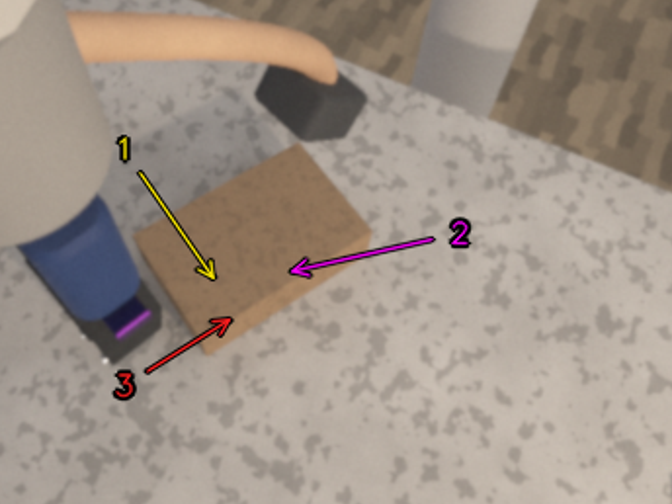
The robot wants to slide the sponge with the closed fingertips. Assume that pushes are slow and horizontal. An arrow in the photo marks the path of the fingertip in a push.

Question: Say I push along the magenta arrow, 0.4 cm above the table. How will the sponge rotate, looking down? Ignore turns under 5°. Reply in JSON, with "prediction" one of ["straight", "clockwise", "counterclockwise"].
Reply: {"prediction": "clockwise"}
